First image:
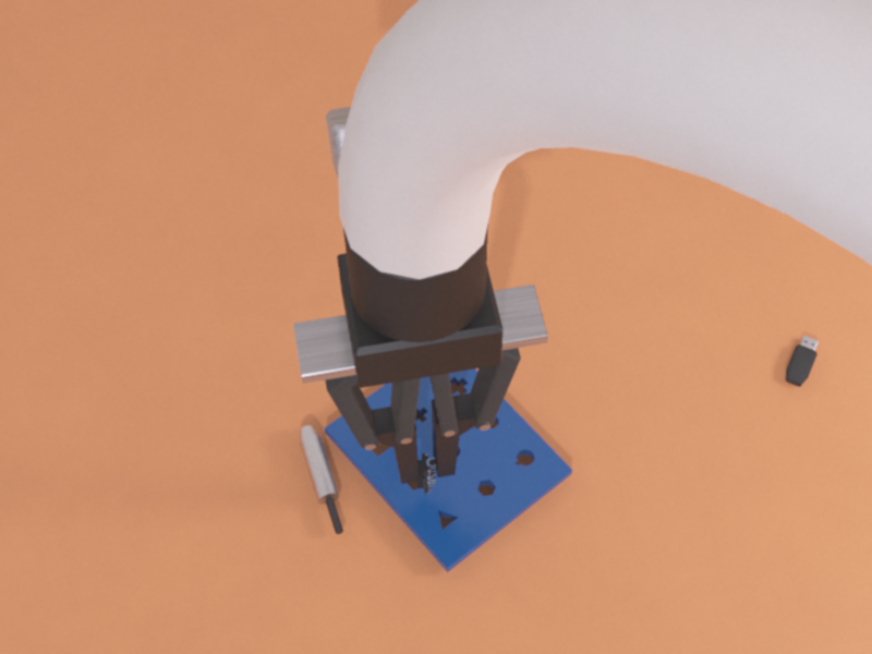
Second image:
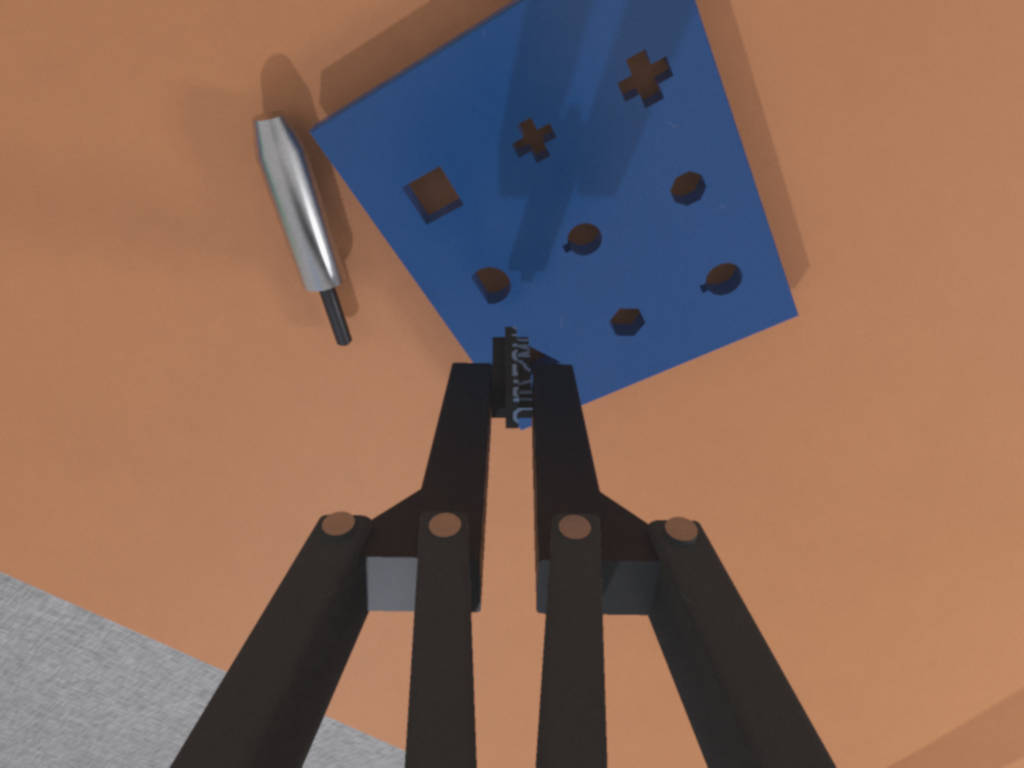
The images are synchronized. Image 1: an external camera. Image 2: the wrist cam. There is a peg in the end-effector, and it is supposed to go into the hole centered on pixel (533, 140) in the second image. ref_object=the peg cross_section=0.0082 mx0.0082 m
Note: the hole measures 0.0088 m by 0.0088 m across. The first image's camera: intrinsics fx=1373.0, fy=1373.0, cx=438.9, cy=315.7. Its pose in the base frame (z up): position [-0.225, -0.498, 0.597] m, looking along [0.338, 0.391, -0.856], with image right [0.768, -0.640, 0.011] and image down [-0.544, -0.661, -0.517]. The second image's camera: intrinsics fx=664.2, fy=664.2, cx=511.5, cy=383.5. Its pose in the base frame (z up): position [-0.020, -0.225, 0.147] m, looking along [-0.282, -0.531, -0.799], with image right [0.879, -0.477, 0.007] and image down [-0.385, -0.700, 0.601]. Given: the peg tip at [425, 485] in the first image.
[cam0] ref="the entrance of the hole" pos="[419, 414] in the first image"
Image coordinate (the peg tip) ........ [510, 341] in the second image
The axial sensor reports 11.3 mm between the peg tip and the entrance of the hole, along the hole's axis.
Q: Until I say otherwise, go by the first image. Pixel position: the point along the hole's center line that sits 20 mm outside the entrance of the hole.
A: [418, 395]

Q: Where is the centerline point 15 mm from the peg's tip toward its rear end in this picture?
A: [426, 471]

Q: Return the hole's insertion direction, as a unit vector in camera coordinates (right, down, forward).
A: [-0.01, 0.52, 0.86]

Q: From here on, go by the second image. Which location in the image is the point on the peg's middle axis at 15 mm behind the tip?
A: [511, 381]

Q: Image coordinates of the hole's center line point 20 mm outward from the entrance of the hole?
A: [537, 174]

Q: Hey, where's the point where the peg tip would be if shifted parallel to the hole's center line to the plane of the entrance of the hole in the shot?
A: [510, 316]

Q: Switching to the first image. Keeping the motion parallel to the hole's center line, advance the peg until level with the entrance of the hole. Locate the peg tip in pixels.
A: [425, 495]

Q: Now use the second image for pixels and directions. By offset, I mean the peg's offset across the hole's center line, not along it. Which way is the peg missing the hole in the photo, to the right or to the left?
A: It's missing it to the left.

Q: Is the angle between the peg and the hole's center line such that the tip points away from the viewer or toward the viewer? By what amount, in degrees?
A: 0.4° toward

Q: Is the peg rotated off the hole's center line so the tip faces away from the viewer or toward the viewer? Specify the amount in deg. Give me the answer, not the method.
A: 0.4° toward

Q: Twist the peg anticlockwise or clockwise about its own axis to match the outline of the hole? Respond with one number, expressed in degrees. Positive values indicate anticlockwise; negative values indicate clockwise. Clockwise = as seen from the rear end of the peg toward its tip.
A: 29.2

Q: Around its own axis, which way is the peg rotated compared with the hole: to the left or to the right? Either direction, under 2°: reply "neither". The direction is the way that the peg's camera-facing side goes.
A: right

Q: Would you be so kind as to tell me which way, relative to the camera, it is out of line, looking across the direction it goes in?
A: Away from the camera

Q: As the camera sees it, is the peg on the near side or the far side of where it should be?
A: the far side

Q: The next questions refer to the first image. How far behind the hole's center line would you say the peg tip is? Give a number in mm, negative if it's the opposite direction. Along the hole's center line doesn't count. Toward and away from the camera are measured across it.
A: -41.8

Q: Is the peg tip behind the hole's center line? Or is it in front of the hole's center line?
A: in front
